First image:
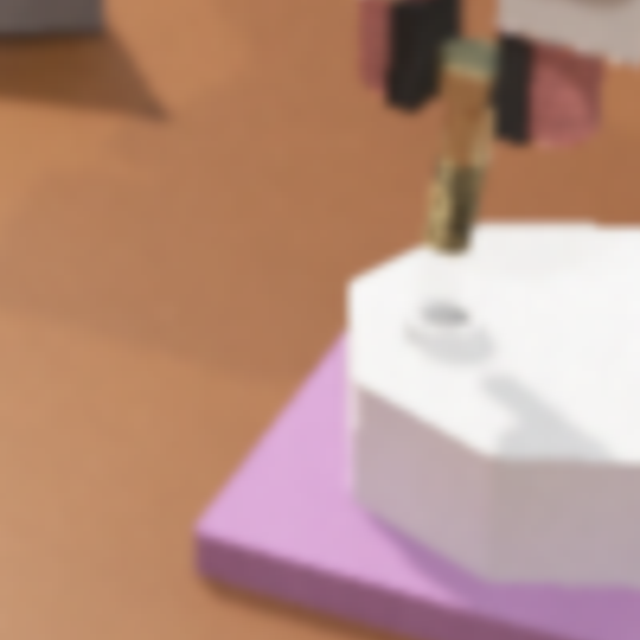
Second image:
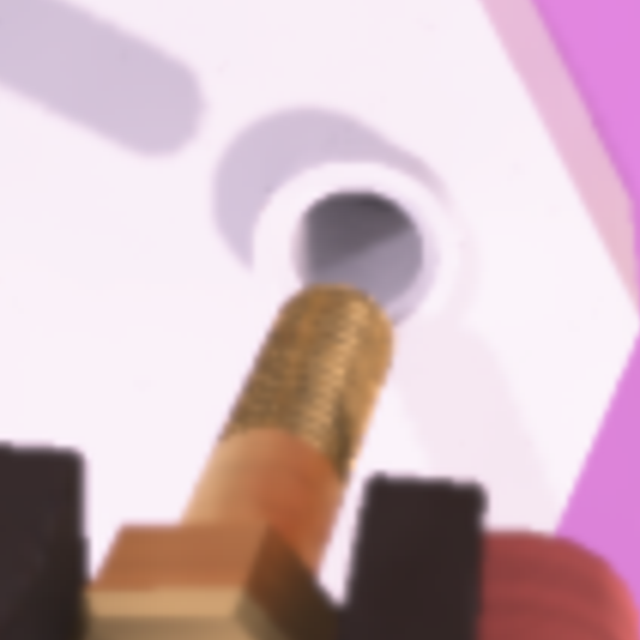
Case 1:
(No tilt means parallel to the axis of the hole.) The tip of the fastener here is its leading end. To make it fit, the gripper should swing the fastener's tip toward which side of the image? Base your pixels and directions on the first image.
Right

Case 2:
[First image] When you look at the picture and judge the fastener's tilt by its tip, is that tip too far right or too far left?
The tip is too far left.
